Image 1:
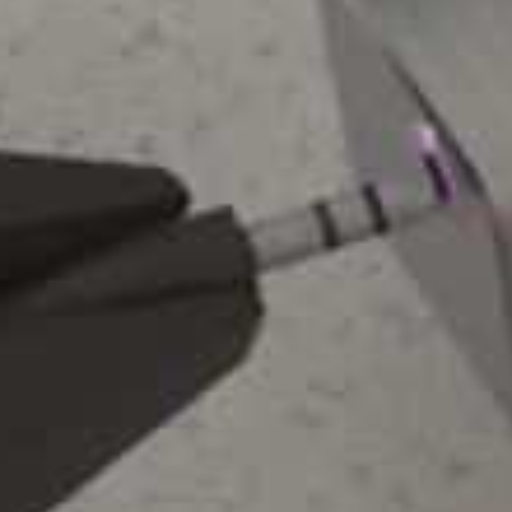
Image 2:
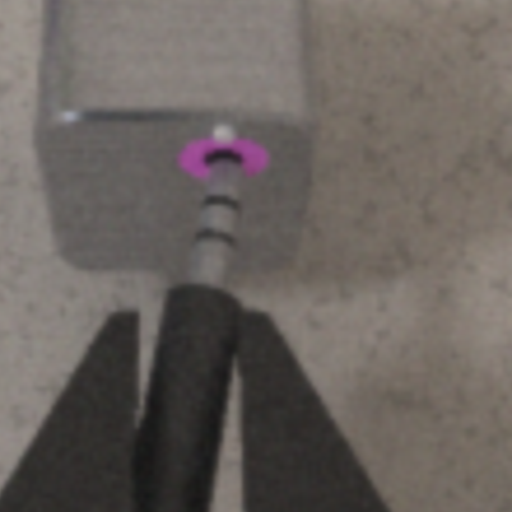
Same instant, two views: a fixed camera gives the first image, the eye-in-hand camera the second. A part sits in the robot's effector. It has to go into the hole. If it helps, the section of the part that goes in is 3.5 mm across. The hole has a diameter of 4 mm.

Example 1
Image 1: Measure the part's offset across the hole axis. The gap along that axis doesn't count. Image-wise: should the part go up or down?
Up

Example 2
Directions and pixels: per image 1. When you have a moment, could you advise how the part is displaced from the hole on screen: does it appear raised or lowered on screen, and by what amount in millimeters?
Lowered, 0.8 mm

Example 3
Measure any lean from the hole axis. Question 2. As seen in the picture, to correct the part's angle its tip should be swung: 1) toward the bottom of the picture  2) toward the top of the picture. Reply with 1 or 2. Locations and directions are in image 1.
2

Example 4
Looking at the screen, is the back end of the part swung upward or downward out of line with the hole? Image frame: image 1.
upward

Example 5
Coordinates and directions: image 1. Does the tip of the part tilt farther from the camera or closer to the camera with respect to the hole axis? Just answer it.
closer

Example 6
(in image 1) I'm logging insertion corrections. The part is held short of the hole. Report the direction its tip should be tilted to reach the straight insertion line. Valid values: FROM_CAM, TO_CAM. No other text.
FROM_CAM

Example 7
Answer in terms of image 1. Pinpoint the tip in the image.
[437, 189]

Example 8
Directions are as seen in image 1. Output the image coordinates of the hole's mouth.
[438, 176]

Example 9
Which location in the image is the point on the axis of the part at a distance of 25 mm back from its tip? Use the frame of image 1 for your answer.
[89, 303]

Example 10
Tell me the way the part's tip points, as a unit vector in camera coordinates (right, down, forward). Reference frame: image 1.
[0.93, -0.33, 0.19]

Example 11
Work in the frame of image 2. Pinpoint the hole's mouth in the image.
[223, 159]

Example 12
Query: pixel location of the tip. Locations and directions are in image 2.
[228, 166]

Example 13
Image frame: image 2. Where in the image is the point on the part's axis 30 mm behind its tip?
[171, 483]

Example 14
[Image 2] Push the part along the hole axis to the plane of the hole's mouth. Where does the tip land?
[228, 162]

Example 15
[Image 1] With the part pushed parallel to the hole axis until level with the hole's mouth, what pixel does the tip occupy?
[442, 186]

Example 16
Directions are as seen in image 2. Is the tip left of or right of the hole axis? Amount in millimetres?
right, 0.4 mm

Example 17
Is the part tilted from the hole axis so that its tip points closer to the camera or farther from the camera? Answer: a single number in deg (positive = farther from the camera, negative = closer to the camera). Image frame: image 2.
3
